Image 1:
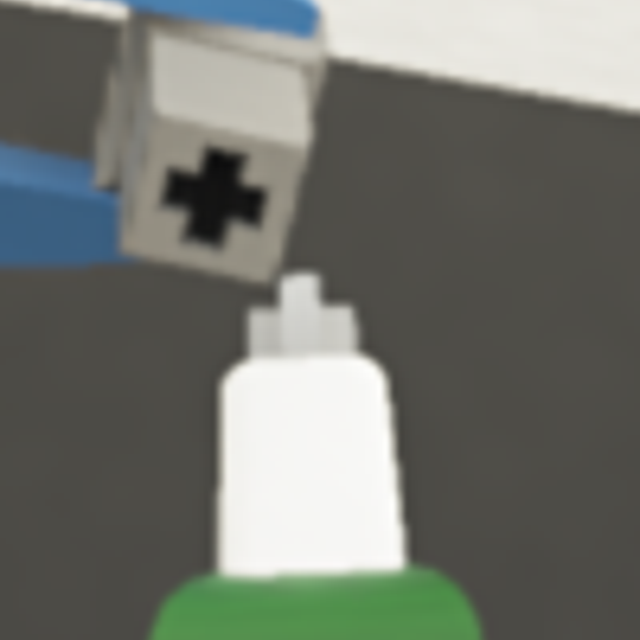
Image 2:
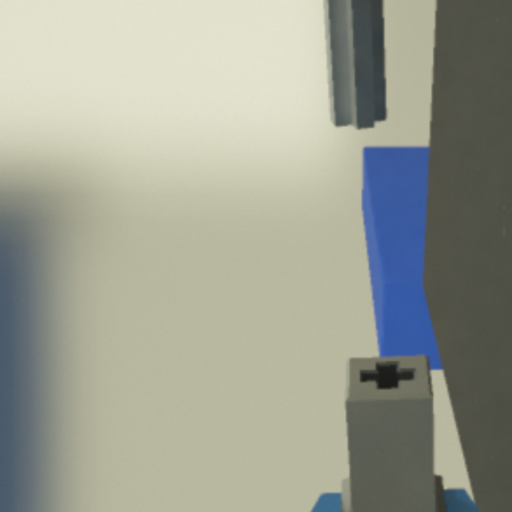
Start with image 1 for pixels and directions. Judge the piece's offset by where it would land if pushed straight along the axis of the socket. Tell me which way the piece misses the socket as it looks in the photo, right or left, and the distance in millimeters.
Right, 4 millimeters
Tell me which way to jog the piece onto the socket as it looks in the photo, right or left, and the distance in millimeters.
Left, 4 millimeters
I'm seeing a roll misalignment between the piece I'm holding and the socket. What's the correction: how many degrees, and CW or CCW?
16° CW
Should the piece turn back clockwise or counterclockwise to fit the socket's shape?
clockwise
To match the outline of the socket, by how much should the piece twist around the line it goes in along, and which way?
Clockwise, 16°.
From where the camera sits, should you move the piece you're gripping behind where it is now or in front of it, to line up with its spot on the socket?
Behind
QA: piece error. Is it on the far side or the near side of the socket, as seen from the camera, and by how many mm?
Near side, 1 mm
